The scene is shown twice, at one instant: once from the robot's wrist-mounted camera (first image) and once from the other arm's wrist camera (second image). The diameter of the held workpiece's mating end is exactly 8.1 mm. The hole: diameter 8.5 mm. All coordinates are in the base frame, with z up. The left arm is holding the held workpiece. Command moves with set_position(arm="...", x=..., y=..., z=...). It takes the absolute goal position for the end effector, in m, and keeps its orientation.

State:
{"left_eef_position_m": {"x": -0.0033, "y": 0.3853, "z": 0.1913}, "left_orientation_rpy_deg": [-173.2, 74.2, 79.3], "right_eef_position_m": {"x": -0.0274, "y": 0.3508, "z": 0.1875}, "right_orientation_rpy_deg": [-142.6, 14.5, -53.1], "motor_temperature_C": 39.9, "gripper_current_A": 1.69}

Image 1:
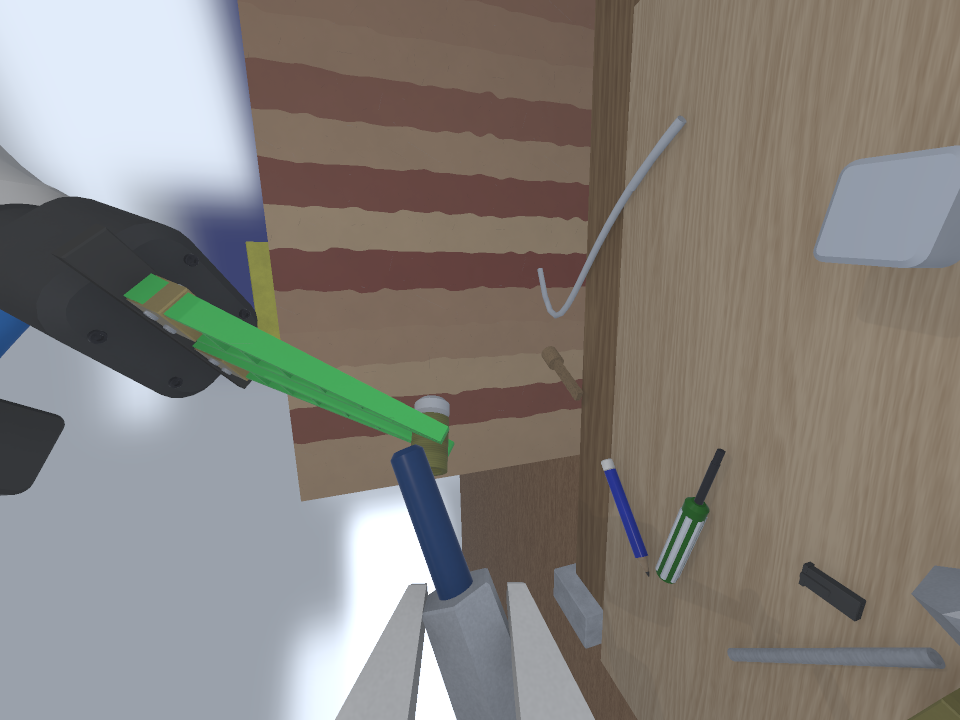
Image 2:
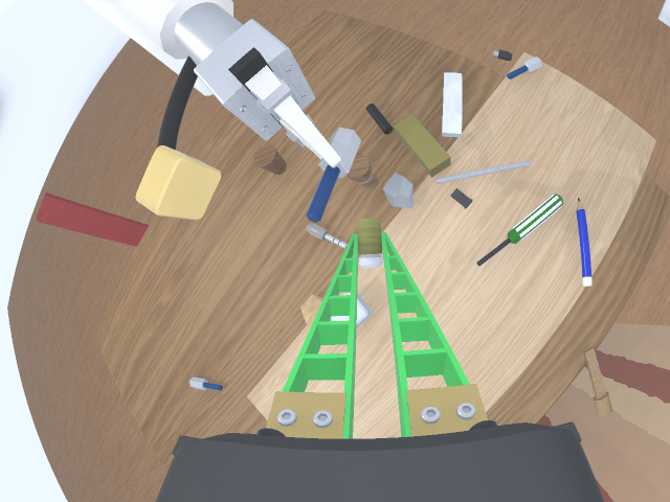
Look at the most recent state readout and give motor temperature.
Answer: 39.9 C
